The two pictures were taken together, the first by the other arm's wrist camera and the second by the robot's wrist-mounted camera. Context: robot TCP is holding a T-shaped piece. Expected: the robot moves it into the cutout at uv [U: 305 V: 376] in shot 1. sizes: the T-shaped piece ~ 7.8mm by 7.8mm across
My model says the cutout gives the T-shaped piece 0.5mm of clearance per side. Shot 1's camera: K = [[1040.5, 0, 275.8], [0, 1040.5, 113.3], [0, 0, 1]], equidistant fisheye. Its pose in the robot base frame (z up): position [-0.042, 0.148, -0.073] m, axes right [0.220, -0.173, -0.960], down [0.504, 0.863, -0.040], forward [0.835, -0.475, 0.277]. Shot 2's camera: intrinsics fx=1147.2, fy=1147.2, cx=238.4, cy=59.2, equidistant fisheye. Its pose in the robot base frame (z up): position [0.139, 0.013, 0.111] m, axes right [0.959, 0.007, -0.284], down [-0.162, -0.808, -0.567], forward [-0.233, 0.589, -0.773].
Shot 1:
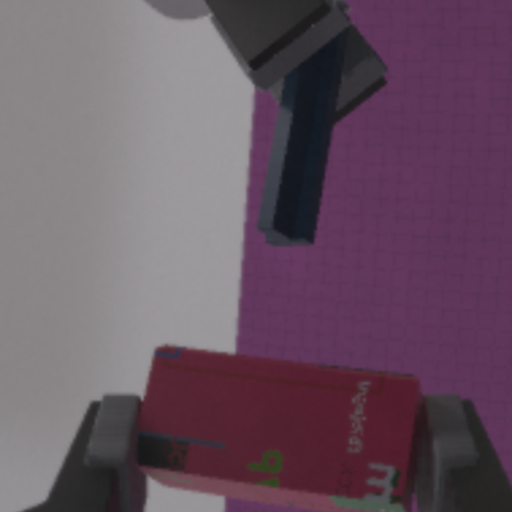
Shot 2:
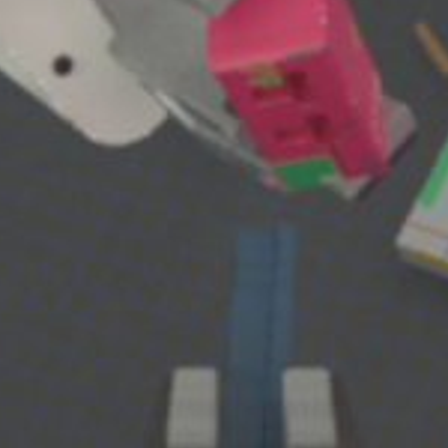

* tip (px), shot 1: (278, 237)
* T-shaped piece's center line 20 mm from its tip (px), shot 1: (299, 120)
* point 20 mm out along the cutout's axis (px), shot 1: (326, 253)
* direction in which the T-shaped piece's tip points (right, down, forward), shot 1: [-0.17, 0.90, -0.41]
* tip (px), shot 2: (264, 232)
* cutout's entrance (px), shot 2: (305, 133)
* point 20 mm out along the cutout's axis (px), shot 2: (308, 247)
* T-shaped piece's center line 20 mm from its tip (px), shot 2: (255, 362)
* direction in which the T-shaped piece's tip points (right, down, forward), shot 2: [0.07, -0.82, 0.56]
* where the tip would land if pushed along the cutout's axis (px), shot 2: (263, 115)
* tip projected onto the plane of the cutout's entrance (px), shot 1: (254, 362)

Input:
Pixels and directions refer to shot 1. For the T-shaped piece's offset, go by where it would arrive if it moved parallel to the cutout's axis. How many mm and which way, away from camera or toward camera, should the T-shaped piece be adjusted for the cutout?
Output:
2.9 mm away from the camera.

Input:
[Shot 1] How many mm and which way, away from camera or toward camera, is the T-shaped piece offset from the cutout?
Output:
2.9 mm toward the camera.

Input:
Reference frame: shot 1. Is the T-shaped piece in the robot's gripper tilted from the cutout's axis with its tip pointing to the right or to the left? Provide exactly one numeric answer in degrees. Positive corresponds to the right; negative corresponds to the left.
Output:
1

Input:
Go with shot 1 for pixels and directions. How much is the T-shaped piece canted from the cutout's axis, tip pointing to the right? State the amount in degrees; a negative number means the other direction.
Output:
1

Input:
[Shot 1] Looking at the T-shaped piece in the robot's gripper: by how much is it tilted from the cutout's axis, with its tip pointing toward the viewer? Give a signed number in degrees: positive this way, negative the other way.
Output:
-4

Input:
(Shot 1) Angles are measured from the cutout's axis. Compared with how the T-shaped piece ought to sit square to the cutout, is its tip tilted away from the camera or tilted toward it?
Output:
Away from the camera

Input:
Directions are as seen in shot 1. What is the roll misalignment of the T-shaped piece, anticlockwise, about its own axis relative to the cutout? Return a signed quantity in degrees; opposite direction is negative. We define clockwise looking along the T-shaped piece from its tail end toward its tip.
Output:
-25

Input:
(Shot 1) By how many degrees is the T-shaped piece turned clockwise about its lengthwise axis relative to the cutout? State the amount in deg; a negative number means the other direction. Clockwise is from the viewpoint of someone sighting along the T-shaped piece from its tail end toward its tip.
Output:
25

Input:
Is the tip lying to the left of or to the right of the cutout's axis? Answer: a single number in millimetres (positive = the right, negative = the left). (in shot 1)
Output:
-7.7

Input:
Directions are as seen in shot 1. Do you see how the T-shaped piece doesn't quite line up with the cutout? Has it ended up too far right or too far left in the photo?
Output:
It's ended up too far left.

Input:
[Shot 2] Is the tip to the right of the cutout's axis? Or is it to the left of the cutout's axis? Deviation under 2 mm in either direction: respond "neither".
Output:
left

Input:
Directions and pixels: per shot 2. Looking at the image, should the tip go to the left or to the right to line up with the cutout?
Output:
right
